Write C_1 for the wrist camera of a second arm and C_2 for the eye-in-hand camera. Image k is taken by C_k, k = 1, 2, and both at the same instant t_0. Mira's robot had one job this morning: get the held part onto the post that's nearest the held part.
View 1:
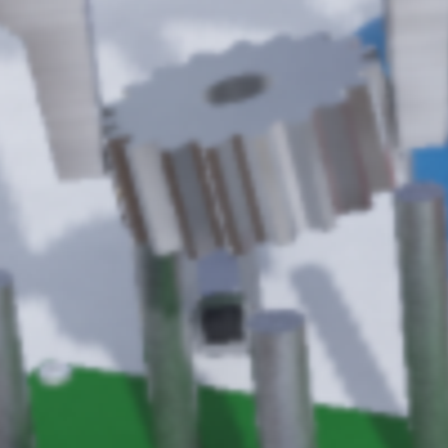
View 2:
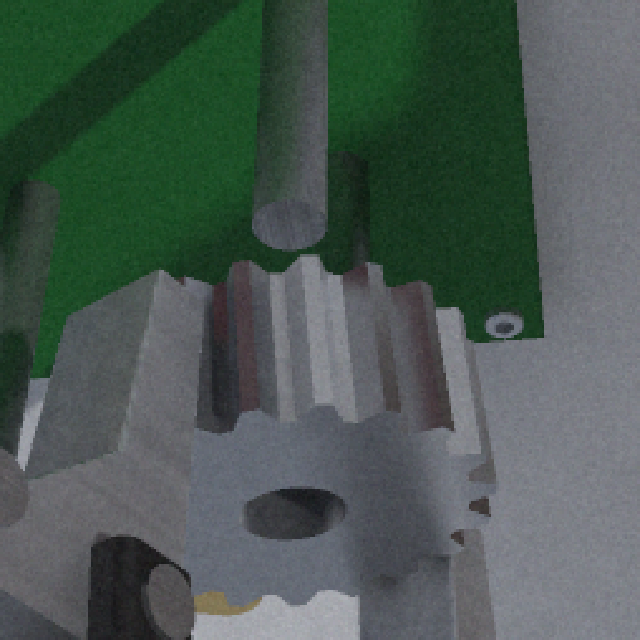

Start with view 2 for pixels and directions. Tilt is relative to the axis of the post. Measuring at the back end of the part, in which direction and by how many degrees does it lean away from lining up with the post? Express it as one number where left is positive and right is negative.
-5.4°
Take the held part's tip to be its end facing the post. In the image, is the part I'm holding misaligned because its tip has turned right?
No
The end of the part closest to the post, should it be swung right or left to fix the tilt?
It should be swung right.
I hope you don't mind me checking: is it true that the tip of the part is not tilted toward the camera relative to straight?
No
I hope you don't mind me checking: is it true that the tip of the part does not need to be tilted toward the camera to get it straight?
Yes
